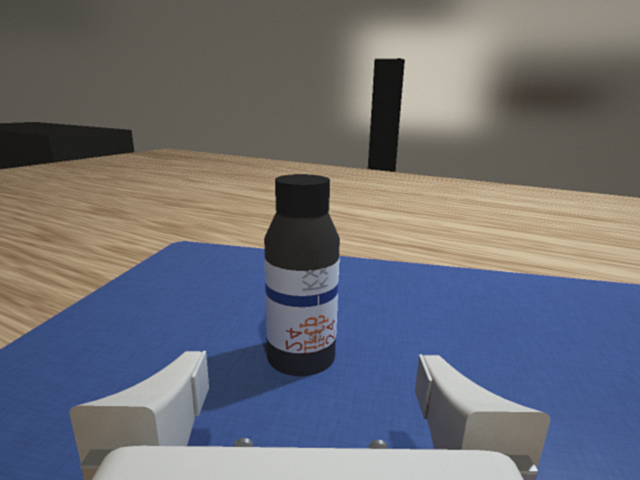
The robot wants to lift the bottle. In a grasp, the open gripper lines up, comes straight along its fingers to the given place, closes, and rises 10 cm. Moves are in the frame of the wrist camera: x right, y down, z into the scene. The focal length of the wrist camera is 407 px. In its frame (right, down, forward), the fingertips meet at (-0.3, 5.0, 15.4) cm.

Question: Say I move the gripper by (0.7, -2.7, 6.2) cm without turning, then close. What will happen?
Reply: It slips out as the fingers close.
